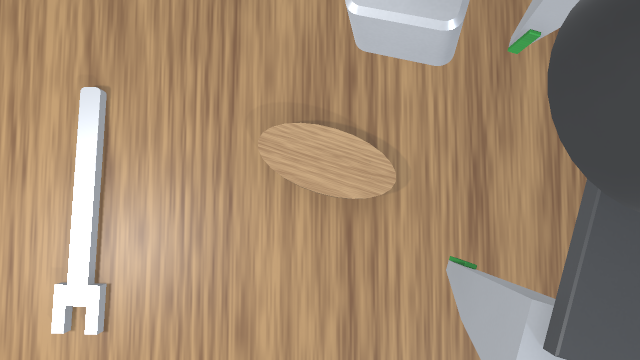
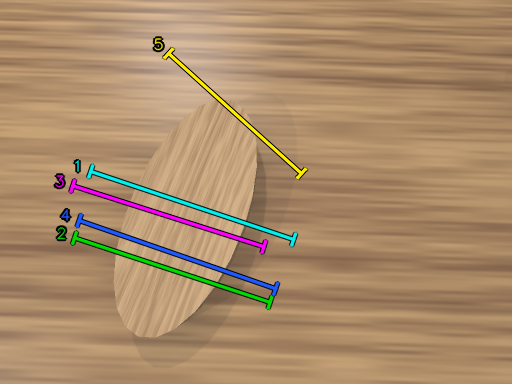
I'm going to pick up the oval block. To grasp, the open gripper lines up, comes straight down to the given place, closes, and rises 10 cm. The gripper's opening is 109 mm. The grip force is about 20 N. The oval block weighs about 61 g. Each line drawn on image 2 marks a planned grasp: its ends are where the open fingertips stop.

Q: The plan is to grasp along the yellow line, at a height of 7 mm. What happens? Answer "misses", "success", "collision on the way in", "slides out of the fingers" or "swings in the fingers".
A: slides out of the fingers
